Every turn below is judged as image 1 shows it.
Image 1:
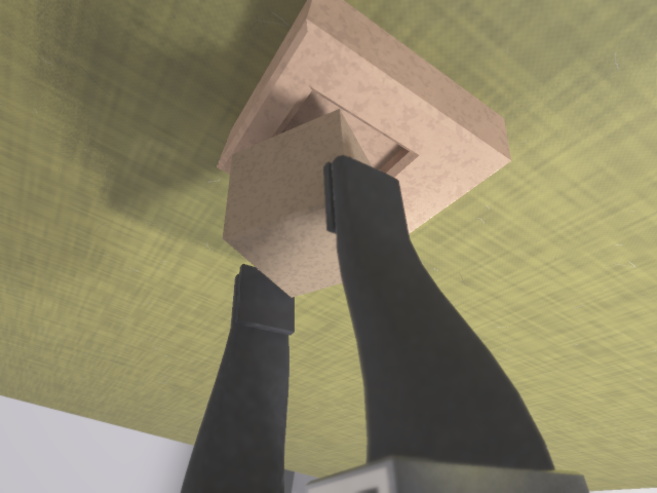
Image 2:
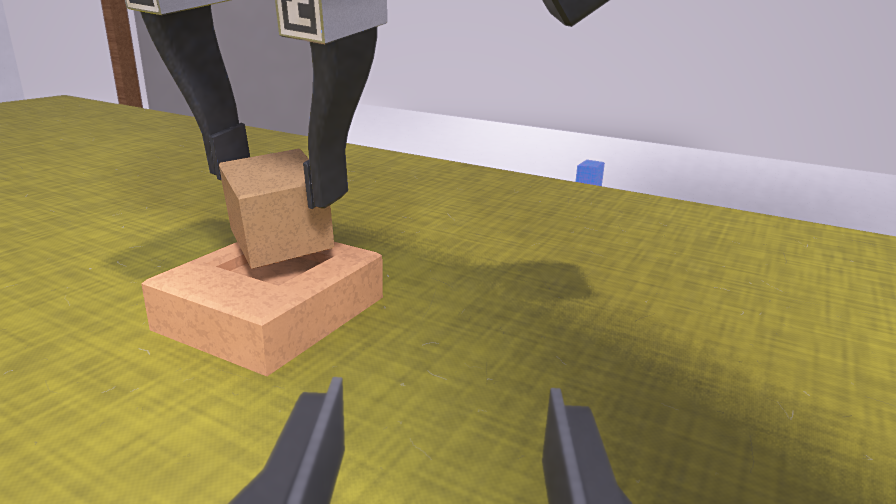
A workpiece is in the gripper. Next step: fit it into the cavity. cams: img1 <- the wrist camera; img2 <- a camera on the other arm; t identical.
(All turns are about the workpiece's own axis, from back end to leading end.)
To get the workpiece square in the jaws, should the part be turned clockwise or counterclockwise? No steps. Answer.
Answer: counterclockwise
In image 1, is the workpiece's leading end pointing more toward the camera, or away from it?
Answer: away
